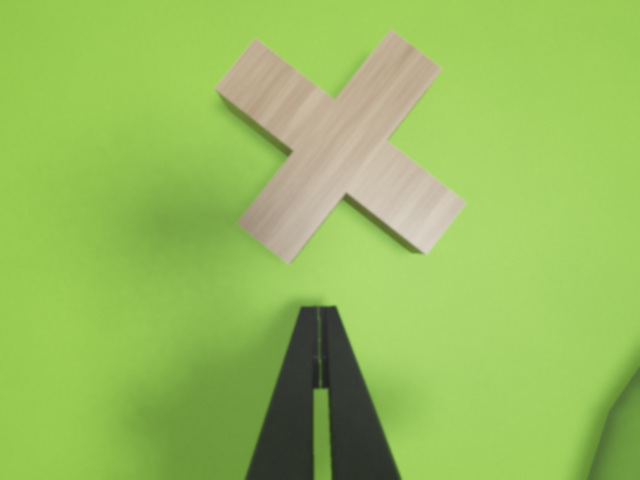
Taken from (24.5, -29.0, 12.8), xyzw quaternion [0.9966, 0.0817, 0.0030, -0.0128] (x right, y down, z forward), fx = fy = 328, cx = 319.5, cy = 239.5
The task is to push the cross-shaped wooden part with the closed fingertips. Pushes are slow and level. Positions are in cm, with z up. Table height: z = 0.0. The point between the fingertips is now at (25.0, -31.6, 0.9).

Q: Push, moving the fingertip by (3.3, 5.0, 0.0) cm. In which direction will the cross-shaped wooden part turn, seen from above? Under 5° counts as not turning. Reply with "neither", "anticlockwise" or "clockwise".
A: anticlockwise

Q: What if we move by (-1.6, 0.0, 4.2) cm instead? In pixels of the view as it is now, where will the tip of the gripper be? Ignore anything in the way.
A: (253, 349)
